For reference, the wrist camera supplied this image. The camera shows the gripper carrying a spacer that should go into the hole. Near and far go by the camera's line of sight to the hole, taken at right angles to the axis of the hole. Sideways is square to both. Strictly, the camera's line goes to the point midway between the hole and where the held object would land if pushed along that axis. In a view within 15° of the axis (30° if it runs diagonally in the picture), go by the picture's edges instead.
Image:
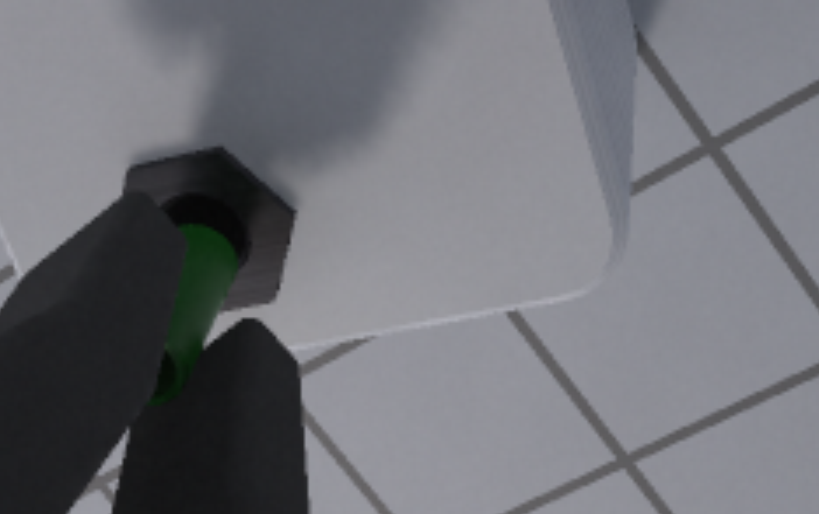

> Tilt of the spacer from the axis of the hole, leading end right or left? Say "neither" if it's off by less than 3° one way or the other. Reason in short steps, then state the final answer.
Leading end at [197, 261]
10 mm back along its center line: [167, 319]
If it were straight, that would be at [167, 319]
The difference has a component of 0.0 px left
At about 12.08 px/mm, that's 0.0 / 12.08 = 0.0 mm
Its tail end leans asin(0.0 / 10) = 0° that way
Answer: neither
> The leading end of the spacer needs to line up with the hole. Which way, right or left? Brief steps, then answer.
Leading end at [197, 261], hole at [200, 238]
Gap along the axis ≈ 3.6 mm
Pushed straight in, it lands at [207, 241]
Its miss has a component of 7.3 px right
Scale that way ≈ 11.12 px/mm
Offset = 7.3 / 11.12 = 0.7 mm
Answer: left
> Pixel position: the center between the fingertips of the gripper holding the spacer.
[160, 327]
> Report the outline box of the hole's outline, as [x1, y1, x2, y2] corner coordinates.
[158, 199, 243, 276]
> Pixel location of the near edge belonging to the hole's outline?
[218, 204]
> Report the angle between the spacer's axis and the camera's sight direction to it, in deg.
33°
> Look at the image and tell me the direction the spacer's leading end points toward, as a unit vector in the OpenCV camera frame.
[0.19, -0.43, 0.88]
